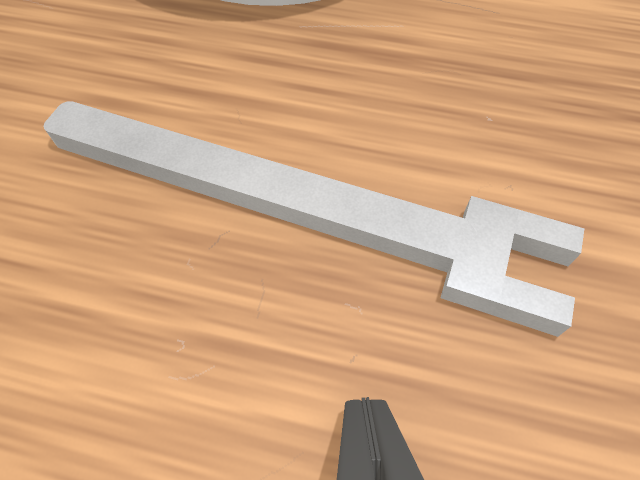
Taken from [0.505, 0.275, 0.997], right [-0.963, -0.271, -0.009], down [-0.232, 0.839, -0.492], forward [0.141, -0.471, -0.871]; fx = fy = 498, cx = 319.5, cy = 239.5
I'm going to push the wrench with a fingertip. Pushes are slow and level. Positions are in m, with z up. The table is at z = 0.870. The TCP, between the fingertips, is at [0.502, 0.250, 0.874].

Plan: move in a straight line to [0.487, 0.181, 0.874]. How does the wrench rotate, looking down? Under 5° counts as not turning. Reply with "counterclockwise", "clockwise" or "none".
counterclockwise

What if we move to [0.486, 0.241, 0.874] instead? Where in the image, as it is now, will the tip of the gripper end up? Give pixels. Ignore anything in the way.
[440, 389]

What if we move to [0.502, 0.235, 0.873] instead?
[379, 348]

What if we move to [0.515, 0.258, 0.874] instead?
[303, 427]

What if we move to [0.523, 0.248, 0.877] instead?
[285, 372]

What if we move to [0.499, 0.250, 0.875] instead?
[380, 412]

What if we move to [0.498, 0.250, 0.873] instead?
[383, 416]
